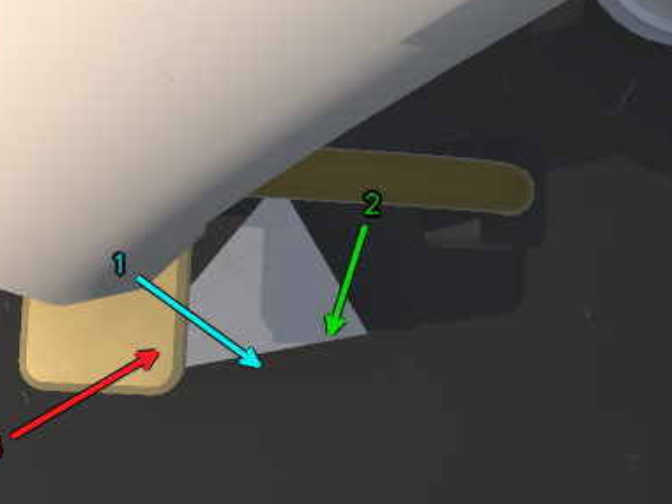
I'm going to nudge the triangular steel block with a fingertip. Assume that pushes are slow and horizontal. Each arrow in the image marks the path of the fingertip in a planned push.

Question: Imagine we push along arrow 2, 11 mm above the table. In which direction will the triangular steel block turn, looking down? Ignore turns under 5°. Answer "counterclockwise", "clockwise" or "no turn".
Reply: clockwise
